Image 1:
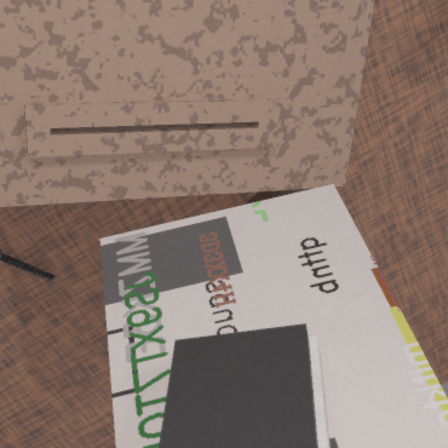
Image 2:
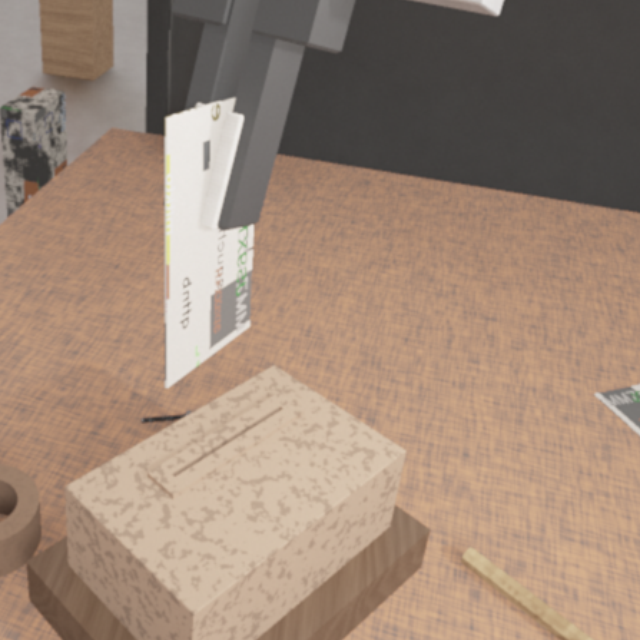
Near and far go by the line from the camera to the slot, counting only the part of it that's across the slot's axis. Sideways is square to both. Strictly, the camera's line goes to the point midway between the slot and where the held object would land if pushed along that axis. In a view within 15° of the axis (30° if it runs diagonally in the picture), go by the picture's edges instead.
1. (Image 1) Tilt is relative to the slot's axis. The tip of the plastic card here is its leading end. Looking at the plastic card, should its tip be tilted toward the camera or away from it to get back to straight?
away
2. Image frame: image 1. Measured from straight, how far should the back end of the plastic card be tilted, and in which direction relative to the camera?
4°, toward the camera
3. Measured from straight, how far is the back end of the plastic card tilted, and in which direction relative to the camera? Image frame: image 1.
4°, away from the camera
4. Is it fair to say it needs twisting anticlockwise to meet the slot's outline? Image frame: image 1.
No
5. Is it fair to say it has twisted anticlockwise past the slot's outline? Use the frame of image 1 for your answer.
Yes
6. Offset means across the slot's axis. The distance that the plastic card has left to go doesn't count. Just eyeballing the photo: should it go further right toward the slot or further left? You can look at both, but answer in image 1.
It should go further left.
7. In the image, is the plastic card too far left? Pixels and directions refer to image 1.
No
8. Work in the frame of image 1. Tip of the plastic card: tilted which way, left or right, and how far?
9° to the right
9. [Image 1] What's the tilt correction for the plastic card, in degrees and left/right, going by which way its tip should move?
9° left
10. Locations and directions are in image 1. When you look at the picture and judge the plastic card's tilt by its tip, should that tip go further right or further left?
The tip should go further left.
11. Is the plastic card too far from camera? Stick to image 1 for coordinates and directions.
Yes
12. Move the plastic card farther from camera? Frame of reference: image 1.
No
